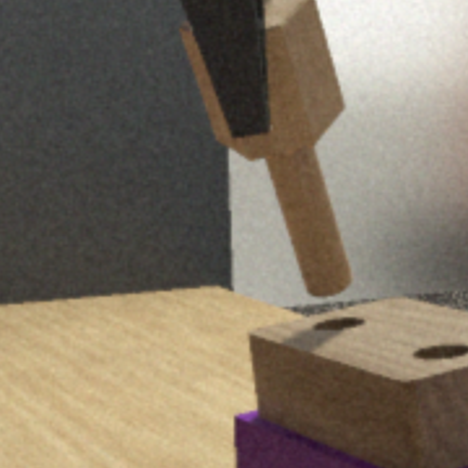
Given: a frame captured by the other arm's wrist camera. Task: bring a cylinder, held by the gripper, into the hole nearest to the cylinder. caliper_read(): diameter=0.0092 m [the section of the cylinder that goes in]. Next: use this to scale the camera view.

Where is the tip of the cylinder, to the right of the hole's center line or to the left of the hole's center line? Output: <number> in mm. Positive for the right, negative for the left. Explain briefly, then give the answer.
Tip at (329, 282), hole at (339, 323)
Gap along the axis ≈ 8.0 mm
Pushed straight in, it lands at (333, 324)
Its miss has a component of 5.1 px to the left
Scale that way ≈ 5.29 px/mm
Offset = 5.1 / 5.29 = 1.0 mm
So: -1.0
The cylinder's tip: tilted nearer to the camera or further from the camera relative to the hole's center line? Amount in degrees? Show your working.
If it were straight, the cylinder would be seen about 79° from end-on
It's seen about 56° from end-on
Its back end leans 79 - 56 = 23° nearer to the camera, so its tip points further from the camera
So: Further, 23°
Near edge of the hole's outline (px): (339, 329)
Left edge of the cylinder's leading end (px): (305, 288)
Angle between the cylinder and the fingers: 25°
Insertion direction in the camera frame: [0.11, 0.96, 0.25]
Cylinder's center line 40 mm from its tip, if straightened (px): (305, 66)
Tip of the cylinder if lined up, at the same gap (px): (334, 282)
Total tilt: 25°
